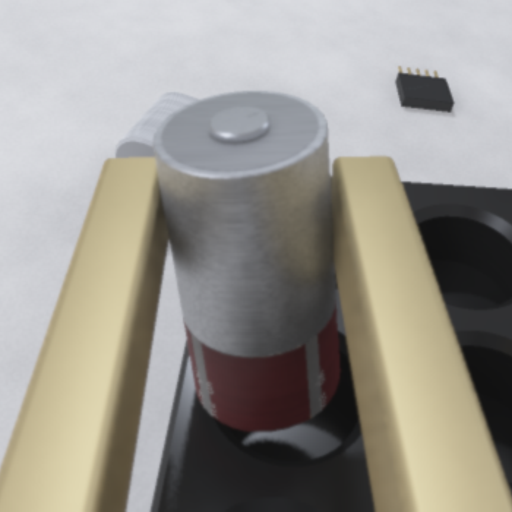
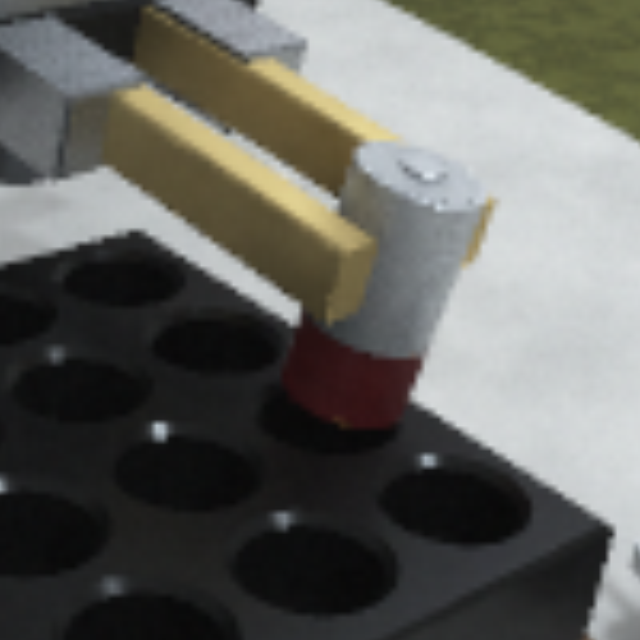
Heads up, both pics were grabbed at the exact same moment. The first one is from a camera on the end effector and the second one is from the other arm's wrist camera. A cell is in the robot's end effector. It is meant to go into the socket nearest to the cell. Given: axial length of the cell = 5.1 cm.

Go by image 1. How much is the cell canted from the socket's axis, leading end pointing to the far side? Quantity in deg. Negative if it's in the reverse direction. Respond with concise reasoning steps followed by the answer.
Leading end at (266, 371)
50 mm back along its center line: (239, 127)
If it were straight, that would be at (270, 157)
The difference has a component of 33.3 px to the far side
At about 4.41 px/mm, that's 33.3 / 4.41 = 7.6 mm
Its back end leans asin(7.6 / 50) = 9° that way, so its leading end points to the near side
Answer: -9
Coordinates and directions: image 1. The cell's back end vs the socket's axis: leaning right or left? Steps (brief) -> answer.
Leading end at (266, 371)
50 mm back along its center line: (239, 127)
If it were straight, that would be at (270, 157)
The difference has a component of 33.7 px left
At about 6.97 px/mm, that's 33.7 / 6.97 = 4.8 mm
Its back end leans asin(4.8 / 50) = 6° that way, so its leading end points right
Answer: left
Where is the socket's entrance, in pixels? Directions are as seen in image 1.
(290, 384)
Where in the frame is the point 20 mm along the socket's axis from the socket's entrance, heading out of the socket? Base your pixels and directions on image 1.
(293, 313)
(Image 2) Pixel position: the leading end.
(342, 391)
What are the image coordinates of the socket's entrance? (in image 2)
(325, 413)
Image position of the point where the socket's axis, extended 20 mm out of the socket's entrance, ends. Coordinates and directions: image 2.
(337, 324)
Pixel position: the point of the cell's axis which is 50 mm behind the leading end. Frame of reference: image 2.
(422, 172)
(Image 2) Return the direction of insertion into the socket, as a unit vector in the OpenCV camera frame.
[-0.13, 0.84, 0.53]
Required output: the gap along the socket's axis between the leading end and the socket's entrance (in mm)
3.6 mm
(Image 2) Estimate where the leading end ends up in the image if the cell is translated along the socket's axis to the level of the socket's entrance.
(340, 407)
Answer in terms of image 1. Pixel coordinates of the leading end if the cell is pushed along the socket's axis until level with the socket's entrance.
(266, 383)
